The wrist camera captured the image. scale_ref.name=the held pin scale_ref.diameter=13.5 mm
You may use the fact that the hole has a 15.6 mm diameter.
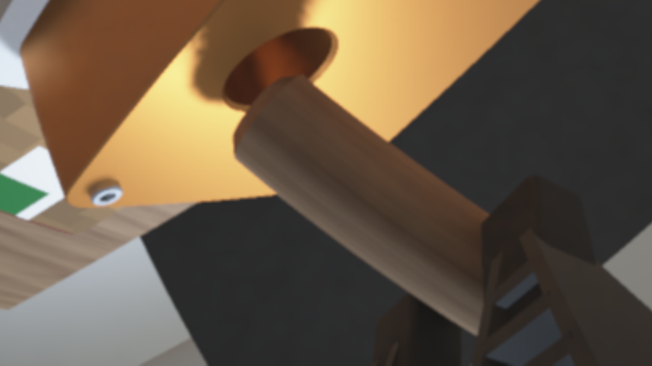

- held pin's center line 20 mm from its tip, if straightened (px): (345, 247)
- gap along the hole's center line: 3.2 mm
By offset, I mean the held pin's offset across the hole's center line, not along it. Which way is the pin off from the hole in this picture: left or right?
left
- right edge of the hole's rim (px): (334, 41)
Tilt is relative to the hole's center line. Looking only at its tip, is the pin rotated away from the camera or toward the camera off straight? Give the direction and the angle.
Toward the camera, 15°
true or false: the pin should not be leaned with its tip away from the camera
false
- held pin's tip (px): (258, 108)
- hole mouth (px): (282, 71)
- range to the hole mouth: 8.0 cm
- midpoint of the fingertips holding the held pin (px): (470, 268)
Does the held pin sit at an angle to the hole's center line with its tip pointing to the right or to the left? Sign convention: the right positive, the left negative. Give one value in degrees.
-20
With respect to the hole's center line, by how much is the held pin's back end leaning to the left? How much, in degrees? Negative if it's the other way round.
-20
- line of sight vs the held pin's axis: 79°
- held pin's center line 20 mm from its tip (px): (389, 211)
